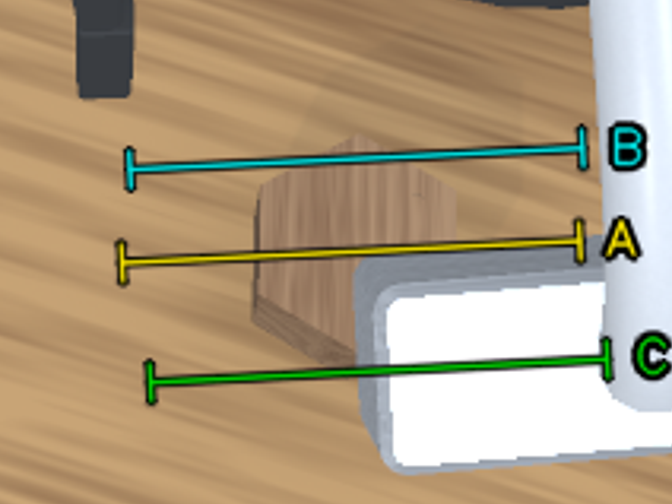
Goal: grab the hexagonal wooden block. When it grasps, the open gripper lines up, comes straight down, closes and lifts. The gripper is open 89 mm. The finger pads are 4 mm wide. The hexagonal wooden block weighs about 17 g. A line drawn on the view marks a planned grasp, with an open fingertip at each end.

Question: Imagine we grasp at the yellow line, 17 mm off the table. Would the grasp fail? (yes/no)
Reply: no
